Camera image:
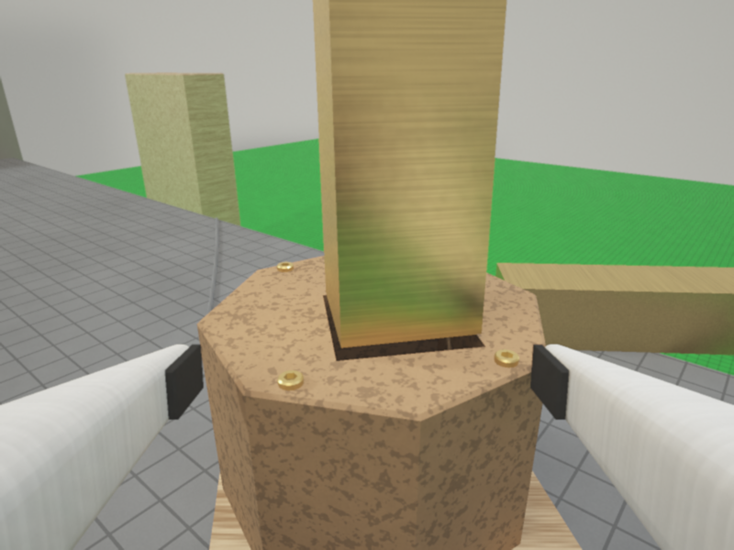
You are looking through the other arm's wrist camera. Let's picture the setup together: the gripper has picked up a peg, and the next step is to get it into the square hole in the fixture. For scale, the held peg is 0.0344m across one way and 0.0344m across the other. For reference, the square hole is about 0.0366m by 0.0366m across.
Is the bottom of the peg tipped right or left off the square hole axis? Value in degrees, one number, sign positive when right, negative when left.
1

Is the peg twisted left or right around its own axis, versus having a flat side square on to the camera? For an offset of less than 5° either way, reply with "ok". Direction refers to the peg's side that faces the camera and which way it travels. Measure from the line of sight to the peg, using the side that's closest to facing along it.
Right

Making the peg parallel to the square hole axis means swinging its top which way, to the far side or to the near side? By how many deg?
2° to the near side

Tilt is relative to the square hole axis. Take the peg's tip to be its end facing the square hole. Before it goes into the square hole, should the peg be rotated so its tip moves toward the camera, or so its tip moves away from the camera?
It should be rotated so its tip moves away from the camera.

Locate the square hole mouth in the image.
[395, 318]

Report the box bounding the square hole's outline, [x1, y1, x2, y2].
[322, 286, 485, 361]

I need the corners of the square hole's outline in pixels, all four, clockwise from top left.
[322, 295], [440, 286], [485, 346], [336, 361]

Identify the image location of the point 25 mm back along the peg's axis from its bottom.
[396, 220]

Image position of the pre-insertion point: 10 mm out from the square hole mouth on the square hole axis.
[396, 284]

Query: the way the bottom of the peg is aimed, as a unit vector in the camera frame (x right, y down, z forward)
[0.01, 0.94, 0.35]

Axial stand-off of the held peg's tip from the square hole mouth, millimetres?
2.3 mm

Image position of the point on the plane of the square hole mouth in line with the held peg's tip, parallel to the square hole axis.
[396, 318]

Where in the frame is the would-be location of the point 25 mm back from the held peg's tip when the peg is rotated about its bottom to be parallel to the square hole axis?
[397, 221]
